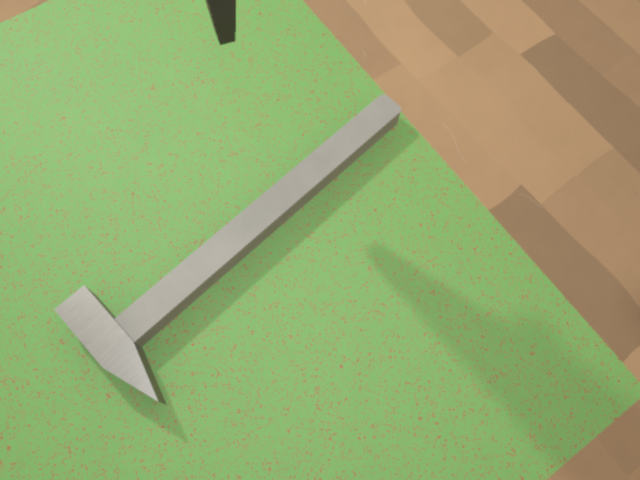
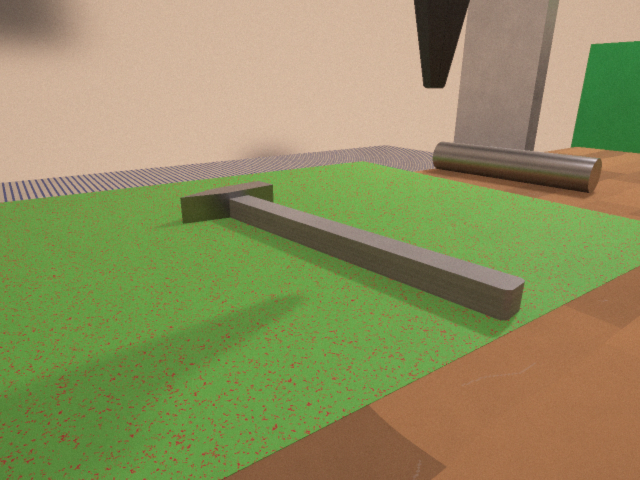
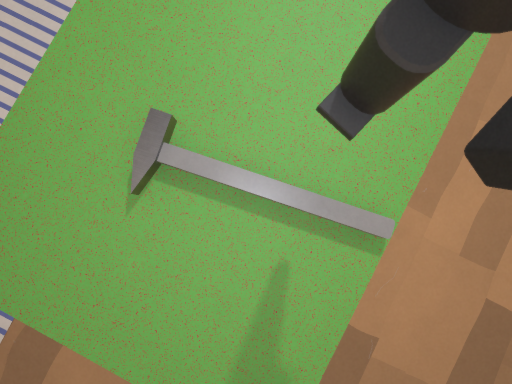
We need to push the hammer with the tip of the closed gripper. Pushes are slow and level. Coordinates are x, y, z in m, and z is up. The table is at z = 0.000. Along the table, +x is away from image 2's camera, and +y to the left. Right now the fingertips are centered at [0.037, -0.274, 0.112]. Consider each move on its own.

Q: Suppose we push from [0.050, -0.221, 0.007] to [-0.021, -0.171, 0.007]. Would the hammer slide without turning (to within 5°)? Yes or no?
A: No

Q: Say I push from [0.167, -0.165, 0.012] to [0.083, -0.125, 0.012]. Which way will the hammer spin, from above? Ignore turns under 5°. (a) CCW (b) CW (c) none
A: c

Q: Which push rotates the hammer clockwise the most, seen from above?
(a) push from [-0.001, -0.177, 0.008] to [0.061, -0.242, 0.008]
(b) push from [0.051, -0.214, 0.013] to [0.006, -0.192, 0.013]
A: (b)

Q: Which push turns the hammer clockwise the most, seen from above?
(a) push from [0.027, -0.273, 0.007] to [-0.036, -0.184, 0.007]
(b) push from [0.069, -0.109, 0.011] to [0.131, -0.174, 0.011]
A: (a)
